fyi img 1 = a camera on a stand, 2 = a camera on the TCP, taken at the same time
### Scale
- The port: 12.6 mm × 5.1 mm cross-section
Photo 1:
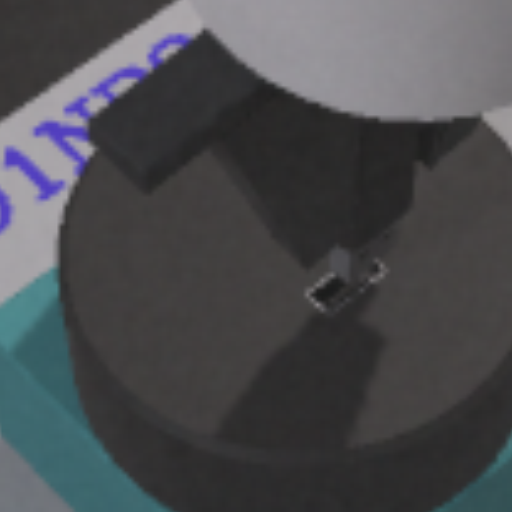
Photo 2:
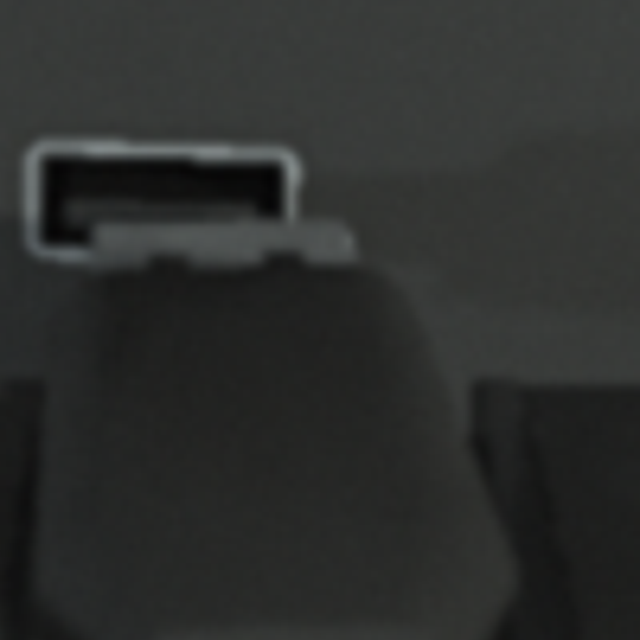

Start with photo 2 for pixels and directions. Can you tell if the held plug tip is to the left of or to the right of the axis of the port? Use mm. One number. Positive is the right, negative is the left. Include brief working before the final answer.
Tip at (219, 266), port at (161, 203)
Gap along the axis ≈ 6.4 mm
Pushed straight in, it lands at (217, 227)
Its miss has a component of 55.8 px to the right
Scale that way ≈ 19.91 px/mm
Offset = 55.8 / 19.91 = 2.8 mm
Answer: 2.8
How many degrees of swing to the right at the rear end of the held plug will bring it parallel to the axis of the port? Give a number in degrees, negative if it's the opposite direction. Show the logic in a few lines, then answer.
Tip at (219, 266)
30 mm back along its center line: (260, 520)
If it were straight, that would be at (232, 517)
The difference has a component of 27.7 px to the right
At about 27.48 px/mm, that's 27.7 / 27.48 = 1.0 mm
Its rear end leans asin(1.0 / 30) = 2° that way, so its tip points to the left
Answer: -2
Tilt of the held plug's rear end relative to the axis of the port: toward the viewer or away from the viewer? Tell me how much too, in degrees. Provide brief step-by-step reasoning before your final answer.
If it were straight, the held plug would be seen about 18° from end-on
It's seen about 18° from end-on
Its rear end leans 18 - 18 = 0°
Answer: 0°
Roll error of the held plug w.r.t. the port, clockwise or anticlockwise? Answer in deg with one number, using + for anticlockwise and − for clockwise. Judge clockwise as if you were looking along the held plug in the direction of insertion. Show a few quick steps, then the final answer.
Across its tip, its midline runs from (94, 269) to (344, 264)
Matched to the port, that would run from (94, 264) to (344, 268)
So it's rolled about 2° anticlockwise
Answer: 2
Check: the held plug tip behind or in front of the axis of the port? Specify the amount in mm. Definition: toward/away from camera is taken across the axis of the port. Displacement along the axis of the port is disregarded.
1.3 mm behind
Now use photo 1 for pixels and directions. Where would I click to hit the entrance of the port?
(346, 282)
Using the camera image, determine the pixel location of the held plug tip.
(364, 256)
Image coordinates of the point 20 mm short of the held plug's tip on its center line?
(369, 188)
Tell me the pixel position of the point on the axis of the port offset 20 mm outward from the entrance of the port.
(347, 217)
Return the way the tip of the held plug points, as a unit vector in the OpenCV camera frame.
[-0.04, 0.55, 0.83]
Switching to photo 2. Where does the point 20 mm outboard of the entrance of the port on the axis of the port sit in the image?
(158, 335)
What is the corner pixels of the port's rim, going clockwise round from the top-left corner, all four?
(35, 150), (289, 157), (285, 256), (35, 249)
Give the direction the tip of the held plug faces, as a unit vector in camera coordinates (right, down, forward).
[-0.06, -0.42, 0.91]
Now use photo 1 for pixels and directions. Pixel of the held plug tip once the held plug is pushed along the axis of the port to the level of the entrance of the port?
(364, 276)
